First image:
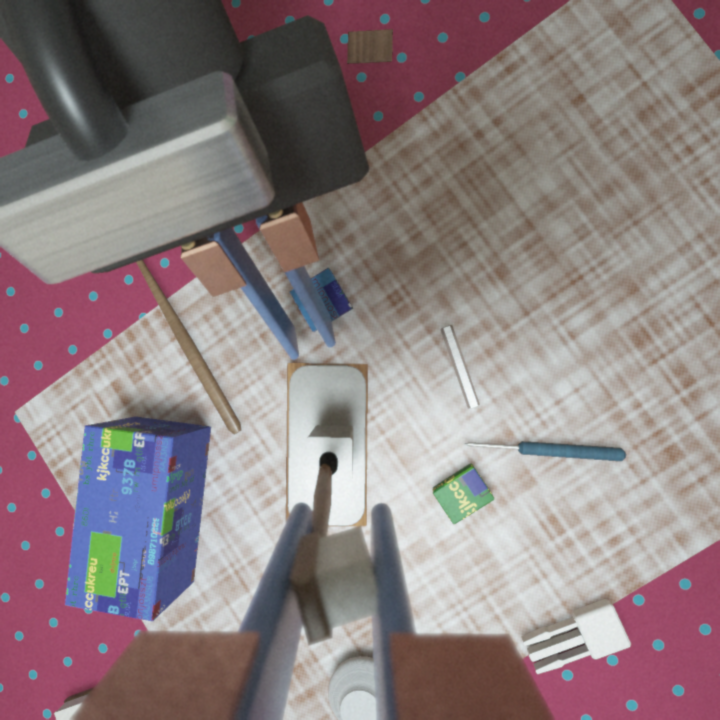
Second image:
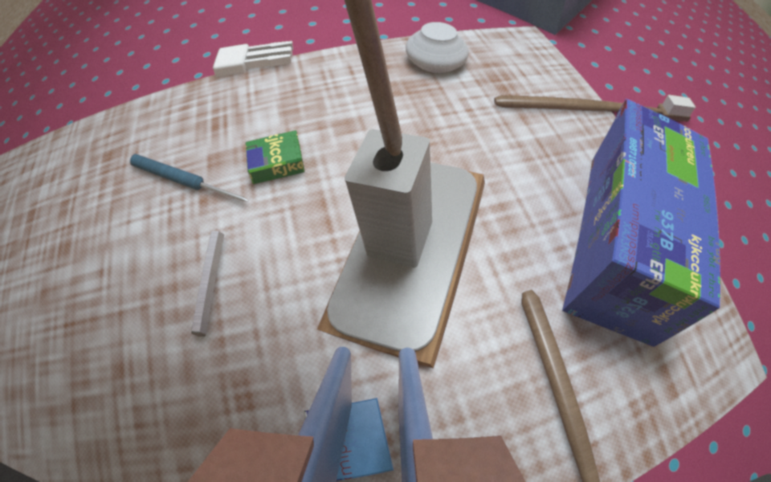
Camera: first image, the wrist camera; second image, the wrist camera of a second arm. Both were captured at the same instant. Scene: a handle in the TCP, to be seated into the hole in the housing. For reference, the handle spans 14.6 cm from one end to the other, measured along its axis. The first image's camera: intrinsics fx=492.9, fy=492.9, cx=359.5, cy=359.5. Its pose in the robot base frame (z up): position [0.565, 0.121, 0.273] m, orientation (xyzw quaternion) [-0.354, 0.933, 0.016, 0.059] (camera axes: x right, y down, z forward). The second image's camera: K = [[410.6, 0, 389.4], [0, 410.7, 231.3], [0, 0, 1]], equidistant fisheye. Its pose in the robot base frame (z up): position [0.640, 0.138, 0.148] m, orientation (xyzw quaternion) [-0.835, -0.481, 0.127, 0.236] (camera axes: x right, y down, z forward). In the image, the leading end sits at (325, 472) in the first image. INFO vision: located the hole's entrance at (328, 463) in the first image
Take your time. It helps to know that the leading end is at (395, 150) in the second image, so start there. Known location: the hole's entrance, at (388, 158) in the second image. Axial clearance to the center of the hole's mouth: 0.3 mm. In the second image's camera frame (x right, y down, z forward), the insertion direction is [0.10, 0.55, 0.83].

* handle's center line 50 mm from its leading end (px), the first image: (323, 493)
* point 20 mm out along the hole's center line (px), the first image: (325, 473)
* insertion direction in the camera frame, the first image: [0.00, 0.01, 1.00]
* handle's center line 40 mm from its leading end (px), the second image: (369, 46)
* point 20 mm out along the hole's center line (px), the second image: (380, 109)
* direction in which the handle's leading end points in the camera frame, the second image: [0.17, 0.50, 0.85]
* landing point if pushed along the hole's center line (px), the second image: (395, 150)
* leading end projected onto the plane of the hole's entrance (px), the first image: (325, 471)
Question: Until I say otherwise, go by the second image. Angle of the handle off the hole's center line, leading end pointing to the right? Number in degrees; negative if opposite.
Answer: +4
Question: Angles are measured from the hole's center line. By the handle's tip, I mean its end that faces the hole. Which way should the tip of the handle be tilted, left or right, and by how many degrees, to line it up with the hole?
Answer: Left, 4 degrees
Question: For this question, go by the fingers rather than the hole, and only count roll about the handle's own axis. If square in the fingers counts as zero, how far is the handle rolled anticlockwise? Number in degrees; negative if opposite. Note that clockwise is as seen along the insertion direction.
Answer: +17
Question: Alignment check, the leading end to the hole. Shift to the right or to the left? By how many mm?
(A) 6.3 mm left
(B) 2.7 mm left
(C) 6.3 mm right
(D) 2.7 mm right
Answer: B
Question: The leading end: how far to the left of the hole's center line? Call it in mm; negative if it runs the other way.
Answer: -2.7
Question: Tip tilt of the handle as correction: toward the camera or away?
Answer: As correction, the tip should be tilted 2° toward the camera.
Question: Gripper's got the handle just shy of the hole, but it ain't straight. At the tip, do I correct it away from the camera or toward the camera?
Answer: Toward
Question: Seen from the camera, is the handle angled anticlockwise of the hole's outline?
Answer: Yes
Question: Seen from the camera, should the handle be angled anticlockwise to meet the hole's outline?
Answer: No
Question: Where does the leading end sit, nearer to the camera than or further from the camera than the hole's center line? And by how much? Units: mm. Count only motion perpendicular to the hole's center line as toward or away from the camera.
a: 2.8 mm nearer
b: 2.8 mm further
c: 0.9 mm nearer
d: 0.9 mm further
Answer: b
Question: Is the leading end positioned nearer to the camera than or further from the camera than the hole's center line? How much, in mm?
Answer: further, 2.8 mm
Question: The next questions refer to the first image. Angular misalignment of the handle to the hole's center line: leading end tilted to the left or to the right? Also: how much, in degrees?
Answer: left, 3°
